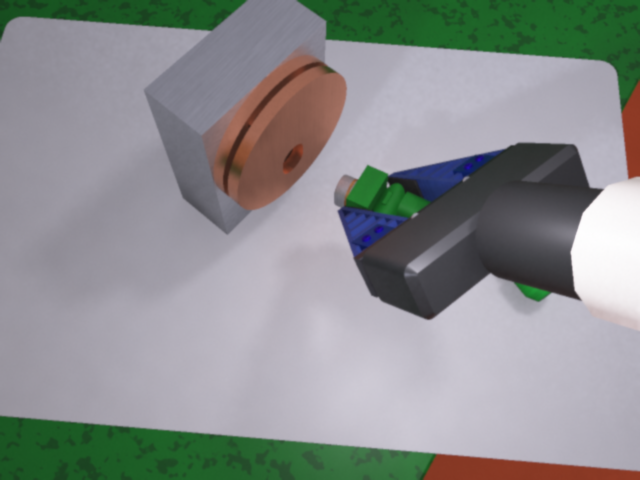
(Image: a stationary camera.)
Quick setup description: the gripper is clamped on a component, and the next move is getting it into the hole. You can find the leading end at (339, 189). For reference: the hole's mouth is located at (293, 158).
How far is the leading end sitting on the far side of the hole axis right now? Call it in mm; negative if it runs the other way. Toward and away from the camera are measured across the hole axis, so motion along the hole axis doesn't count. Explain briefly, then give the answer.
Leading end at (339, 189), hole at (293, 158)
Gap along the axis ≈ 31.9 mm
Pushed straight in, it lands at (298, 157)
Its miss has a component of 3.6 px to the far side
Scale that way ≈ 0.59 px/mm
Offset = 3.6 / 0.59 = 6.1 mm
Answer: +6.1
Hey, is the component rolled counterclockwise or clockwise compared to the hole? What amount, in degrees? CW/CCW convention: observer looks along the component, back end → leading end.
4° clockwise
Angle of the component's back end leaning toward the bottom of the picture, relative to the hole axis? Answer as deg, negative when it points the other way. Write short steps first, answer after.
Leading end at (339, 189)
30 mm back along its center line: (386, 210)
If it were straight, that would be at (380, 220)
The difference has a component of 11.7 px toward the top of the picture
At about 1.77 px/mm, that's 11.7 / 1.77 = 6.6 mm
Its back end leans asin(6.6 / 30) = 13° that way, so its leading end points toward the bottom of the picture
Answer: -13
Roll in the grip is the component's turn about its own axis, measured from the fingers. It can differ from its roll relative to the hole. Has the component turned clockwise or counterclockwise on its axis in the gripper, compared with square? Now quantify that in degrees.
3° counterclockwise
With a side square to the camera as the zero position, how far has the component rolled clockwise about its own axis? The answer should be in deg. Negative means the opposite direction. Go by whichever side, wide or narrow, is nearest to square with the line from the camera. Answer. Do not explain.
+30
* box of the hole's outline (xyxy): [282, 143, 302, 173]
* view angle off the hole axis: 70°
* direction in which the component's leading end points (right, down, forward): [-0.87, -0.41, 0.26]
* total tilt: 13°
